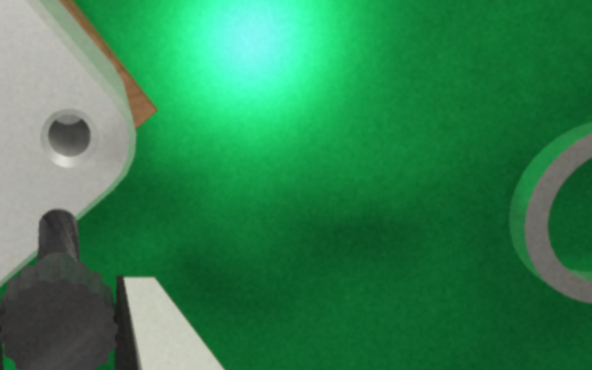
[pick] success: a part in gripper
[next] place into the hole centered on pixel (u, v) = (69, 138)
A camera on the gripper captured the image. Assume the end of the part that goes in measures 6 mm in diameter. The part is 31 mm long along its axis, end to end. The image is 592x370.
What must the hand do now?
Move the part 2.1 mm right and 9.8 mm closer to the camera. Then slide it straight in.
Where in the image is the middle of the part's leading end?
[58, 226]
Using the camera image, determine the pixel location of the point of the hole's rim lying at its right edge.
[91, 138]
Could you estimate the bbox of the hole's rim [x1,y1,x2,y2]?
[48, 116, 91, 159]
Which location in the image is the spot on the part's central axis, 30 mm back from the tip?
[58, 328]
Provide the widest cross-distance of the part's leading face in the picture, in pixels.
39 px
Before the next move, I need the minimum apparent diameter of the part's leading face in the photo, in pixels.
36 px
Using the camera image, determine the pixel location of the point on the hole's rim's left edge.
[48, 138]
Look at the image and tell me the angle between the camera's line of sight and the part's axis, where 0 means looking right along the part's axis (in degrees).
24°
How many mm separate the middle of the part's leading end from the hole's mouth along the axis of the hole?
10.3 mm
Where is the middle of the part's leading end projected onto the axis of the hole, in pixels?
[70, 161]
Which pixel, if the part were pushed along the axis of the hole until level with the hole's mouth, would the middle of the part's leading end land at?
[58, 199]
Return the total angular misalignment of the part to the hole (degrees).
0°
